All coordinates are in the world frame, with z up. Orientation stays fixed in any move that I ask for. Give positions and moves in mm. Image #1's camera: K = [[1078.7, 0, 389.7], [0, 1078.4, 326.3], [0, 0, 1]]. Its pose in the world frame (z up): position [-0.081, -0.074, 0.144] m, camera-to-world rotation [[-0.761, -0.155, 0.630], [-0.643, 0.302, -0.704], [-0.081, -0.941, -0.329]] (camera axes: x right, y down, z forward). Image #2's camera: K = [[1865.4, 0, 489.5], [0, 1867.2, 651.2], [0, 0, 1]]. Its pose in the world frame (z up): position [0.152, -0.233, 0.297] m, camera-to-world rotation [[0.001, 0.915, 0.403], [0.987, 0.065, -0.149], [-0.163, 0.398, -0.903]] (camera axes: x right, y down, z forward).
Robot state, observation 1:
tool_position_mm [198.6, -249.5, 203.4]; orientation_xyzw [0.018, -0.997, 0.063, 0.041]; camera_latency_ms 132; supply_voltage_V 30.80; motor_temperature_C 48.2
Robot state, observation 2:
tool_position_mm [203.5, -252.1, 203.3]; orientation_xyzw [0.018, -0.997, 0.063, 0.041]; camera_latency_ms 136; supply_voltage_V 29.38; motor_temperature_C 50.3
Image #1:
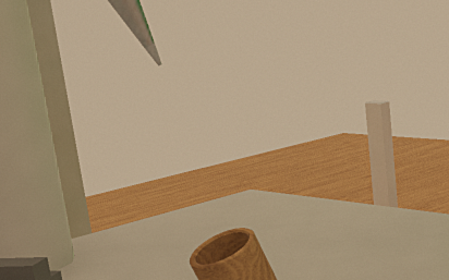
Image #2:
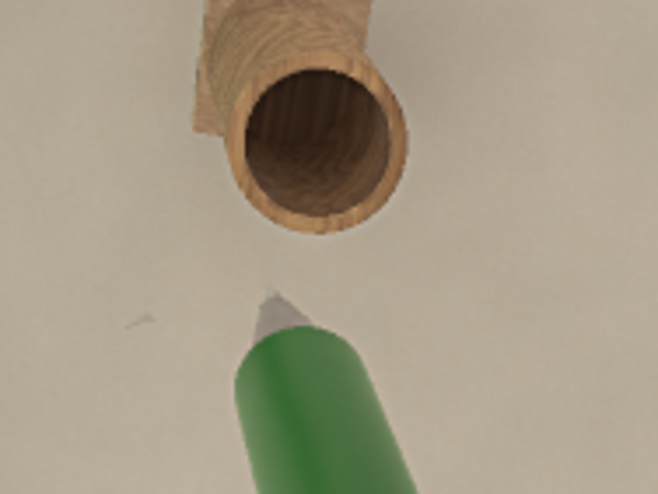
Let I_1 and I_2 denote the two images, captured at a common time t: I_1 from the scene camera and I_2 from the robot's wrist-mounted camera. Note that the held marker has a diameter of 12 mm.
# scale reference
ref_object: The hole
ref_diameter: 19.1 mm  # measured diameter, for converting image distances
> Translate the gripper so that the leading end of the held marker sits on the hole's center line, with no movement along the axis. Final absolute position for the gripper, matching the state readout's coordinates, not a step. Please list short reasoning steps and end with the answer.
Now at [203.5, -252.1, 203.3]
Move by [-1.2, 10.5, -3.7]
x: 203.5 - 1.2 = 202.3
y: -252.1 + 10.5 = -241.6
z: 203.3 - 3.7 = 199.6
=> [202.3, -241.6, 199.6]
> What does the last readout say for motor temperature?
50.3 C
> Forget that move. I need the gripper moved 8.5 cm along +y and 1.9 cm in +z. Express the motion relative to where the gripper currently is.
[0.0, 85.0, 19.0]
